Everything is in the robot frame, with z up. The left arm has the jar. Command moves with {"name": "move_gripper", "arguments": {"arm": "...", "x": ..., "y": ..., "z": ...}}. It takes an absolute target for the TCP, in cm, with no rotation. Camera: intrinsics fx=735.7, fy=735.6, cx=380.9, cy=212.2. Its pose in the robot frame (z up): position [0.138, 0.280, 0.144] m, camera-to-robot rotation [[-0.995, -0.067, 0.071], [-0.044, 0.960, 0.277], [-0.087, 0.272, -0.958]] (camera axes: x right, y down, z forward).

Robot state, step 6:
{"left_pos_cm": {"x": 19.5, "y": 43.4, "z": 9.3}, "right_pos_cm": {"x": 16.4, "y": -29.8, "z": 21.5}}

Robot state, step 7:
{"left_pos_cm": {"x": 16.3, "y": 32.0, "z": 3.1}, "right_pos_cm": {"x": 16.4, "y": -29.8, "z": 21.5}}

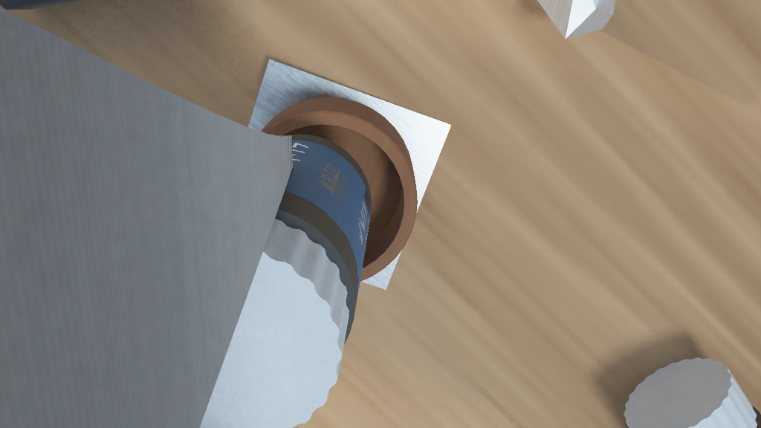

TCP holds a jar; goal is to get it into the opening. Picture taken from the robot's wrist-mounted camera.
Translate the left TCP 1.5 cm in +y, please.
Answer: {"name": "move_gripper", "arguments": {"arm": "left", "x": 16.3, "y": 33.5, "z": 3.1}}
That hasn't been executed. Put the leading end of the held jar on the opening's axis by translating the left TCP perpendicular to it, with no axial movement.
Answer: {"name": "move_gripper", "arguments": {"arm": "left", "x": 15.9, "y": 32.3, "z": 3.1}}
